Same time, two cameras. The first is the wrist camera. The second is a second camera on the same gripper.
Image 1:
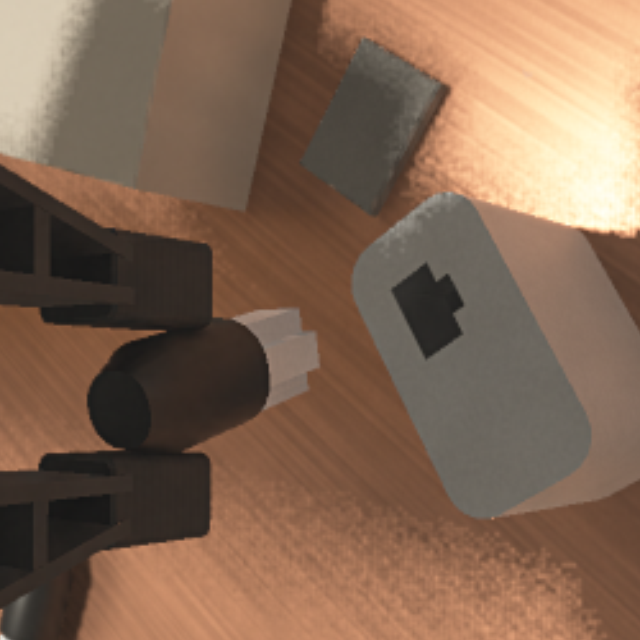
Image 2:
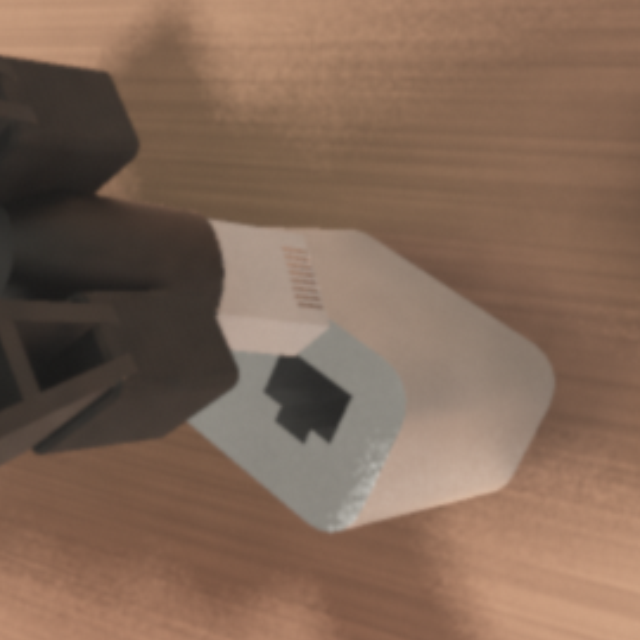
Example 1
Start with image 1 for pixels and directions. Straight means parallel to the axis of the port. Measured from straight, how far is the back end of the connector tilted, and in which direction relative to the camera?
10°, toward the camera

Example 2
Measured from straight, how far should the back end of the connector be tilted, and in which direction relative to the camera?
10°, away from the camera

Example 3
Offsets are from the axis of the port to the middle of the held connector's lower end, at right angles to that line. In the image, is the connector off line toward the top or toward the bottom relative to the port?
Toward the bottom

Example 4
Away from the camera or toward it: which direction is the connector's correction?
Toward the camera.

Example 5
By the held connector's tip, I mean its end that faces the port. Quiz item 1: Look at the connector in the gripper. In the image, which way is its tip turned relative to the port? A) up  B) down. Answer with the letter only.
A

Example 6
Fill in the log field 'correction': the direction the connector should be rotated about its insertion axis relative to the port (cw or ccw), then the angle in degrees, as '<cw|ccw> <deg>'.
ccw 31

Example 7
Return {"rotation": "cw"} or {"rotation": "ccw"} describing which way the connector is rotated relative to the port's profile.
{"rotation": "cw"}
